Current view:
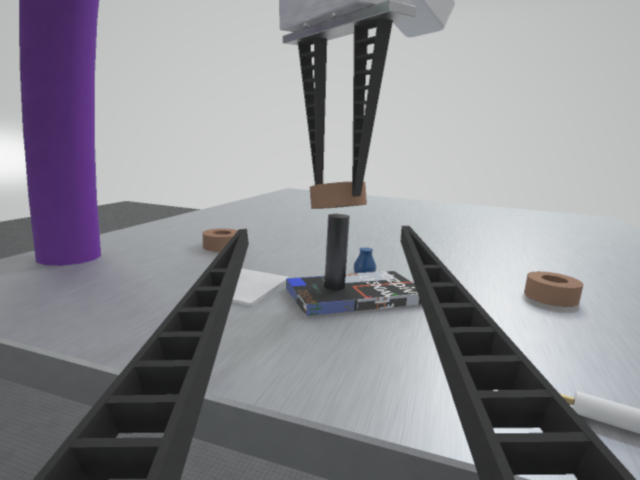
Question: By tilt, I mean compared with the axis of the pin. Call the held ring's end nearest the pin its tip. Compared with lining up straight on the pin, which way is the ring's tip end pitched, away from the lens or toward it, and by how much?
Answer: Toward the lens, 11°
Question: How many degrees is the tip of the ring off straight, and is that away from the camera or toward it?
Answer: 11°, toward the camera
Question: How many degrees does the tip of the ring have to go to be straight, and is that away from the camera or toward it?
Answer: 11°, away from the camera
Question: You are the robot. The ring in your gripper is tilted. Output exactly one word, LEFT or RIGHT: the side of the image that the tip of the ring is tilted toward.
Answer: RIGHT
